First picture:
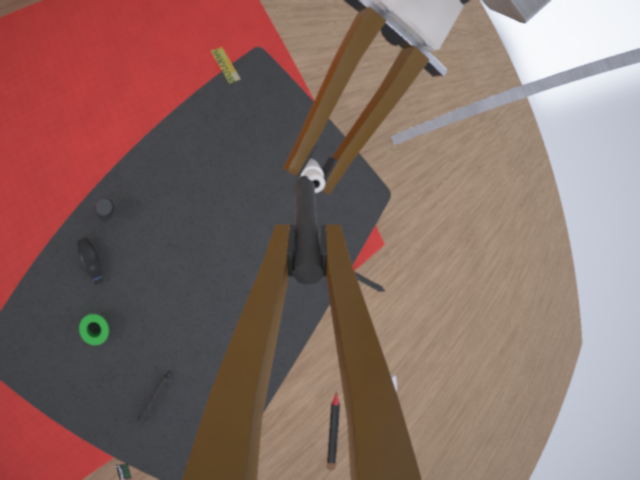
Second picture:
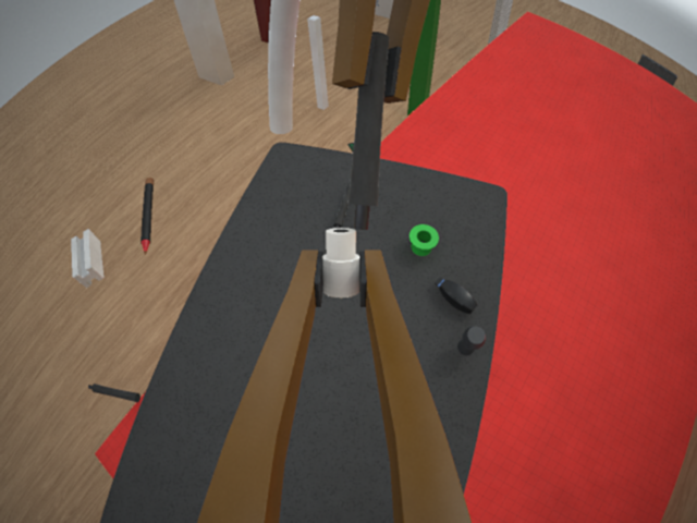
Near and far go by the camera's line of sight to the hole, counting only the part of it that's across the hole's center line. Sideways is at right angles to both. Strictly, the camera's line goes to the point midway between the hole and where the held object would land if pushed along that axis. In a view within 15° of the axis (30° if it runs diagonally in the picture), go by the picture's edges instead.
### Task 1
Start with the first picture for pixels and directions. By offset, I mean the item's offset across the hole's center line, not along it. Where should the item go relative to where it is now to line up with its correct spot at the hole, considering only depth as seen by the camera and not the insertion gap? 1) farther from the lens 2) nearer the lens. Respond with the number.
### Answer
1
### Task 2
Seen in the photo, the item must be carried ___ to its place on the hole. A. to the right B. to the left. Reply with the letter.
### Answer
A
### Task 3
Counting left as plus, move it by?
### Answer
-4.8 mm
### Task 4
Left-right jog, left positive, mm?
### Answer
-4.8 mm
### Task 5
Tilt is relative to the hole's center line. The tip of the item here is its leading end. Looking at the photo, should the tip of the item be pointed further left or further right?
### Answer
It should be pointed further left.
